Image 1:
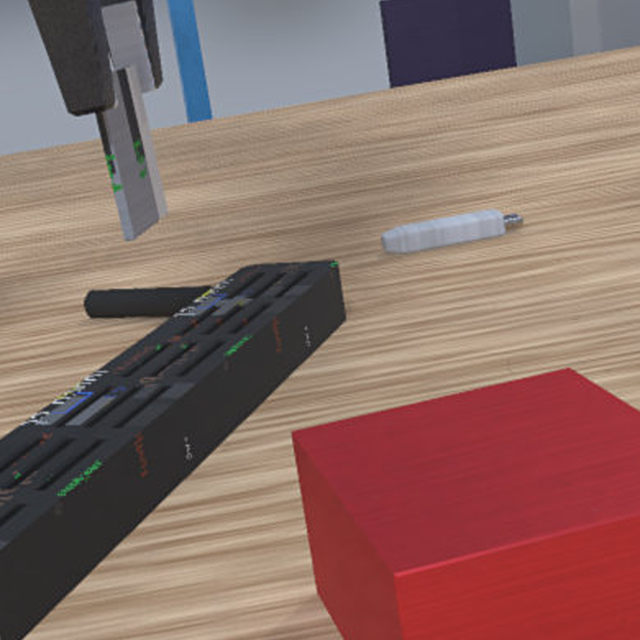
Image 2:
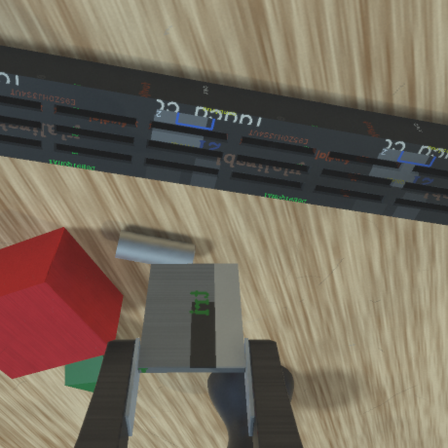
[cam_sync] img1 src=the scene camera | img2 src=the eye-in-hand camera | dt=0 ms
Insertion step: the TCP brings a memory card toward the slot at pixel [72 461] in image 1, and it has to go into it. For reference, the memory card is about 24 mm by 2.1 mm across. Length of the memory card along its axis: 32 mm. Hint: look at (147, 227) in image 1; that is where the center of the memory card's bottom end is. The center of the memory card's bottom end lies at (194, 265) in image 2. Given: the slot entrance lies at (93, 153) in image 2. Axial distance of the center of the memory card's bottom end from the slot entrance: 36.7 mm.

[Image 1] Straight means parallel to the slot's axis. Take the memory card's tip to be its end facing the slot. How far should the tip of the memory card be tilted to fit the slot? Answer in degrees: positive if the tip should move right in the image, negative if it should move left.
-2°

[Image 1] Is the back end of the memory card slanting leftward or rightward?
It slants leftward.

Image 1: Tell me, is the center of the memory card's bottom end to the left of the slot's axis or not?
No
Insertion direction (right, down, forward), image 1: [0.16, 0.95, 0.28]
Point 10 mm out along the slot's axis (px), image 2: (87, 172)

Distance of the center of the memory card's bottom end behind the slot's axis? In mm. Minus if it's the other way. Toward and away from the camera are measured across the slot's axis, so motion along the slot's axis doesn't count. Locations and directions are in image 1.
26.6

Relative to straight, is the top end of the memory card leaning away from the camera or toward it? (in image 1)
It leans 2 degrees away from the camera.

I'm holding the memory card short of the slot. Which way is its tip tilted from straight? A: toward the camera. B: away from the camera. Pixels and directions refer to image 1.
A
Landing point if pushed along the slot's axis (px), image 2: (197, 183)
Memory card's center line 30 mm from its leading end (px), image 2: (191, 362)
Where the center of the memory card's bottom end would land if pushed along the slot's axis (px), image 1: (179, 393)
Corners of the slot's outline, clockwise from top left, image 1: (32, 488), (98, 435), (108, 436), (43, 489)
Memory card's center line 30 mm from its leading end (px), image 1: (114, 81)

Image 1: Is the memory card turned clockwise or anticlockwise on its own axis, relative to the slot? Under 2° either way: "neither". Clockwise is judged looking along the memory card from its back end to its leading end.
Anticlockwise

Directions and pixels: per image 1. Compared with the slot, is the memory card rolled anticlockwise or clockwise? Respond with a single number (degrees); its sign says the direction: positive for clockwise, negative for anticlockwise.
-11
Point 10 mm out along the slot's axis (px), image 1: (61, 412)

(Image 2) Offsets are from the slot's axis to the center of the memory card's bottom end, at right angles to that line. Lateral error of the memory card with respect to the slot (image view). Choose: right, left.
Right

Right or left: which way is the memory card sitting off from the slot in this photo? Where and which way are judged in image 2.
right

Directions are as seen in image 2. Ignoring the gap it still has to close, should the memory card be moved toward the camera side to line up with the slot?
Yes

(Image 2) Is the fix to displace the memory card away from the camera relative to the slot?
No
